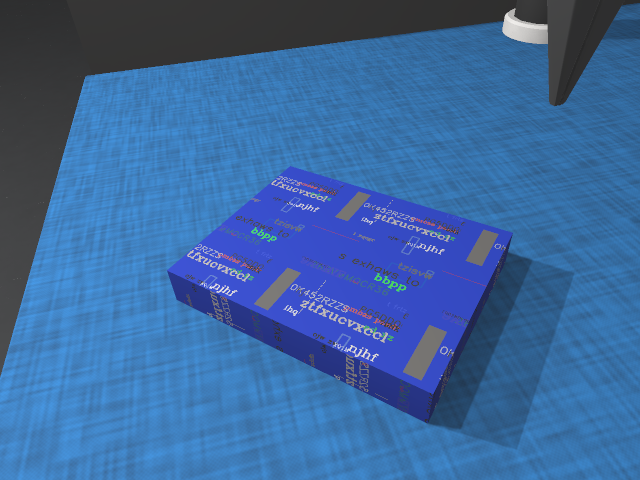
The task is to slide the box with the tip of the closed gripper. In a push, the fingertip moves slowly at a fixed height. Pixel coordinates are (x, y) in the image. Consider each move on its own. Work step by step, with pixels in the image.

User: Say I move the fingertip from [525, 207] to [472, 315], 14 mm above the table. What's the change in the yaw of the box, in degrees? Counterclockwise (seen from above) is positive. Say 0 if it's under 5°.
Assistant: Center of mass: [343, 266]
Looking along the push, its line passes 81 mm left of the center of mass.
Pushing on the left turns it clockwise.
Answer: -28

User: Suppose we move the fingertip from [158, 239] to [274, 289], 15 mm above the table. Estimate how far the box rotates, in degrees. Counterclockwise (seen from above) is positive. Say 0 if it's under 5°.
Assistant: Center of mass: [343, 266]
Looking along the push, its line passes 39 mm right of the center of mass.
Pushing on the right turns it counterclockwise.
Answer: 17

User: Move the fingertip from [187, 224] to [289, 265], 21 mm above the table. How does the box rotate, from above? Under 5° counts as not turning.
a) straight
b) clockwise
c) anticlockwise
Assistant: Center of mass: [343, 266]
Looking along the push, its line passes 22 mm right of the center of mass.
Pushing on the right turns it counterclockwise.
Answer: c

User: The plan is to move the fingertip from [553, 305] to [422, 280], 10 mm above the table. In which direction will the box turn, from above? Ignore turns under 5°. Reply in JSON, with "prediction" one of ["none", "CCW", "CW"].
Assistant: Center of mass: [343, 266]
Looking along the push, its line passes 3 mm right of the center of mass.
That leaves almost no lever to turn it.
Answer: {"prediction": "none"}

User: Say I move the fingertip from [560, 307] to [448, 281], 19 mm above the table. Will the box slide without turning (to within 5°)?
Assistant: Center of mass: [343, 266]
Looking along the push, its line passes 1 mm right of the center of mass.
That leaves almost no lever to turn it.
Answer: Yes.

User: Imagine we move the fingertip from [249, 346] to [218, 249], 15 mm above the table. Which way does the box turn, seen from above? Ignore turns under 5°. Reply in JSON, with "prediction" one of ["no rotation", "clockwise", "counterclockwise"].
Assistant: Center of mass: [343, 266]
Looking along the push, its line passes 69 mm left of the center of mass.
Pushing on the left turns it clockwise.
Answer: {"prediction": "clockwise"}
